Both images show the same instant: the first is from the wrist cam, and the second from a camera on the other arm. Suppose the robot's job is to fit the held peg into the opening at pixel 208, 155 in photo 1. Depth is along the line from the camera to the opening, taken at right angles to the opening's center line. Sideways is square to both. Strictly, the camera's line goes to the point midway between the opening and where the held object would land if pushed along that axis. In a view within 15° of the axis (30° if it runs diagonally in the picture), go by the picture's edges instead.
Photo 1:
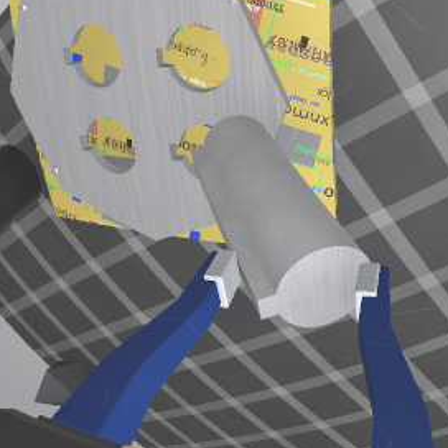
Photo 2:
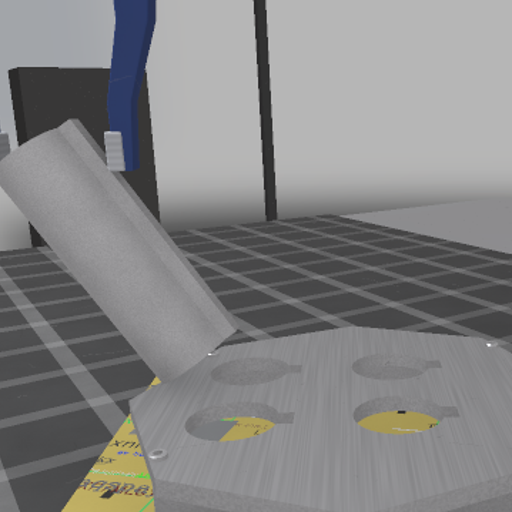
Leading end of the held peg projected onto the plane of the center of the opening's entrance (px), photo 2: [197, 381]
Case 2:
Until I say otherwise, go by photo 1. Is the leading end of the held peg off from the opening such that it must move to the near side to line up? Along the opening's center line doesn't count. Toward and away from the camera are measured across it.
No
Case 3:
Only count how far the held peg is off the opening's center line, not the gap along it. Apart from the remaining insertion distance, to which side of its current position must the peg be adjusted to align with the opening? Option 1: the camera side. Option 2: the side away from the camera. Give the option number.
2
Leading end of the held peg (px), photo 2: [195, 358]
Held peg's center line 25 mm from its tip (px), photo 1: [250, 170]
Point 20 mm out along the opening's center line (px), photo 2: [247, 329]
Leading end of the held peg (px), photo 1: [236, 147]
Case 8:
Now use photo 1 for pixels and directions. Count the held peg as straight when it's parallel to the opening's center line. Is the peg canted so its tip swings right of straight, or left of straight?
Left
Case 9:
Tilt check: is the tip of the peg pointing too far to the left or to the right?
left
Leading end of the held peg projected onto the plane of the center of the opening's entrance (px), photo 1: [243, 138]
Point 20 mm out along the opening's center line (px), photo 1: [193, 172]
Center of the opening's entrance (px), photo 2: [250, 370]
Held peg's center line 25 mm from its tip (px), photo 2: [159, 313]
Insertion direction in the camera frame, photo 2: [0.02, 0.97, 0.24]
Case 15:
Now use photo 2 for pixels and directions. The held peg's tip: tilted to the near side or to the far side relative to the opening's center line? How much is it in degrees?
10° to the near side
